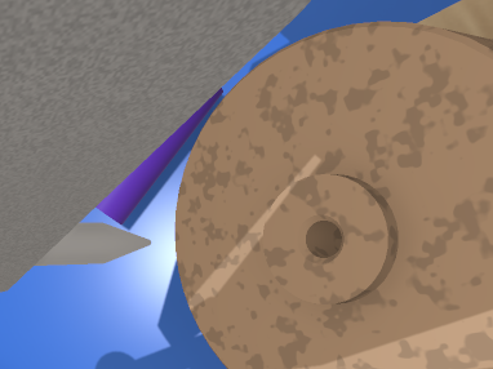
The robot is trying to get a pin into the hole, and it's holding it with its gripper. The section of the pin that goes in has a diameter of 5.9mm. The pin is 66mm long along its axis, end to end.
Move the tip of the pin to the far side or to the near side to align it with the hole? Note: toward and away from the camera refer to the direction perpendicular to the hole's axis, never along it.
Near side
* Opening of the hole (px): (319, 239)
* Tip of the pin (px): (149, 242)
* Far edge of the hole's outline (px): (302, 239)
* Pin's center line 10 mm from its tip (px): (95, 243)
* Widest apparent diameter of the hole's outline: 38 px
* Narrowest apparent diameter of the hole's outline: 36 px
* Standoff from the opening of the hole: 37.0 mm
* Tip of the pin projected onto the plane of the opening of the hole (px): (313, 240)
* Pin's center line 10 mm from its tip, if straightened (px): (95, 243)
